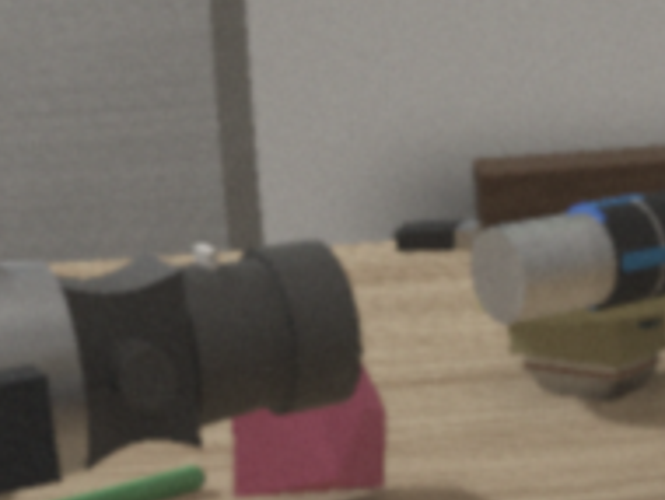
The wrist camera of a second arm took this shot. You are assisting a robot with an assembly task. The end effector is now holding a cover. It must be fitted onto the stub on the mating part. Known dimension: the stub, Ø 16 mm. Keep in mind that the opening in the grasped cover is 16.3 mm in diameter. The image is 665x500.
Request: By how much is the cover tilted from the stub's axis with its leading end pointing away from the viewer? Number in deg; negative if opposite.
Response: -3
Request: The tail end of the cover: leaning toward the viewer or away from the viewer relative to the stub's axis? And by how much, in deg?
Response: Away, 3°
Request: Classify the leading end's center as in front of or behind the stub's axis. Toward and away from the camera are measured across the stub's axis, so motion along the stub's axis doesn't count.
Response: In front
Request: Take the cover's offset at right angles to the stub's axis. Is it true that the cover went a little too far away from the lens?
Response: No
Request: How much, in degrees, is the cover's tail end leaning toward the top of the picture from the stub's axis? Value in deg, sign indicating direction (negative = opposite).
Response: 0
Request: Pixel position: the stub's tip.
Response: (497, 276)
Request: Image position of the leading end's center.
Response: (327, 321)
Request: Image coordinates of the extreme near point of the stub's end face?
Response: (523, 271)
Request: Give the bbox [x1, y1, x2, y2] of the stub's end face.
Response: [470, 228, 525, 324]
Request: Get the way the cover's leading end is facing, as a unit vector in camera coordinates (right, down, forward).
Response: [0.80, -0.10, 0.59]
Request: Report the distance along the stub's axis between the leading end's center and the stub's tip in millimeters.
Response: 37.3 mm
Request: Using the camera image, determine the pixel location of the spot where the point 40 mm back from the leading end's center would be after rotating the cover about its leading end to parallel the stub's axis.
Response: (62, 369)
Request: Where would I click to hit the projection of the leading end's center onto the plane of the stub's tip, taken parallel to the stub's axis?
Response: (538, 279)
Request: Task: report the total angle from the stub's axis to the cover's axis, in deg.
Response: 3°
